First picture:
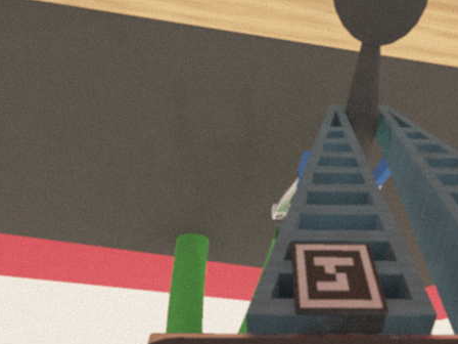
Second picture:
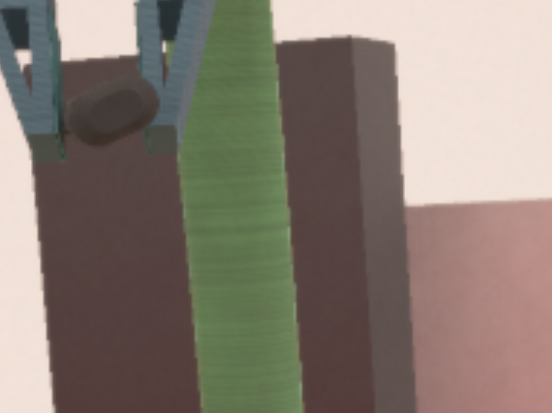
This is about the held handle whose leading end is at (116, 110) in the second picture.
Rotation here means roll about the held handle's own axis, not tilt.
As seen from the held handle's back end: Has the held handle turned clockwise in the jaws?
yes
